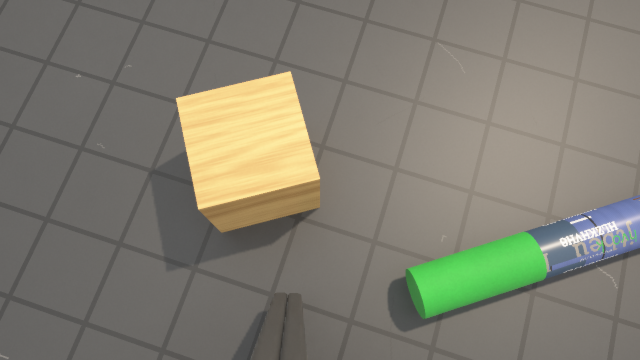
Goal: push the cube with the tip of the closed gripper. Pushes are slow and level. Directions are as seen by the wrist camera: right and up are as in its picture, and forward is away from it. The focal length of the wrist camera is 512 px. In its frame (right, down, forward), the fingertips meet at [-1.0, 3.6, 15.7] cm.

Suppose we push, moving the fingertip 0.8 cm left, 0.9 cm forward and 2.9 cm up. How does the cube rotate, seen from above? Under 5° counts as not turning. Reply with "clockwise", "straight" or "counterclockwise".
straight

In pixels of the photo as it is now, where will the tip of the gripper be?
[265, 201]

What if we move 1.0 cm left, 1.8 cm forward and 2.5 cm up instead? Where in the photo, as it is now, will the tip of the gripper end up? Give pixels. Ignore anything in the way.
[262, 214]

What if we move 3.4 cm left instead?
[177, 298]
